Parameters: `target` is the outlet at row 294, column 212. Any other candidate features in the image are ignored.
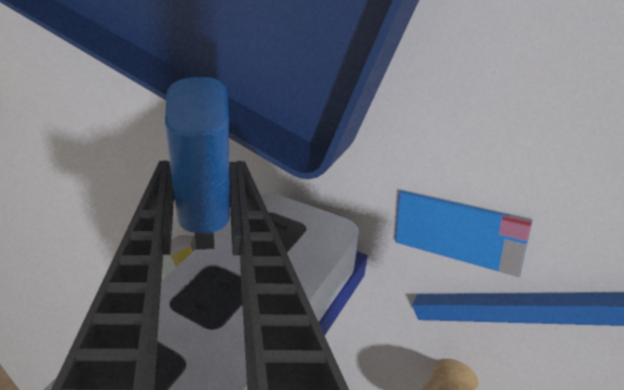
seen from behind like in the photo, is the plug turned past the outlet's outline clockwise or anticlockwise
anticlockwise

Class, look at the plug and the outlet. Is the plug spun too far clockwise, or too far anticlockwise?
anticlockwise

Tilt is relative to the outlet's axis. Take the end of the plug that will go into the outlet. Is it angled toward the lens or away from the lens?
Away from the lens

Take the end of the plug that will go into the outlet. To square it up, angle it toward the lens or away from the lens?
Toward the lens

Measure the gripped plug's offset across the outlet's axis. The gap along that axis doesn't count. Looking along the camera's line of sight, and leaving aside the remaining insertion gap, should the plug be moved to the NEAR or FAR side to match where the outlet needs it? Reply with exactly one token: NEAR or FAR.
NEAR

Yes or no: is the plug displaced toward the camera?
No

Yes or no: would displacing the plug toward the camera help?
Yes

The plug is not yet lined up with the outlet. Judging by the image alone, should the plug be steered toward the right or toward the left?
Toward the right
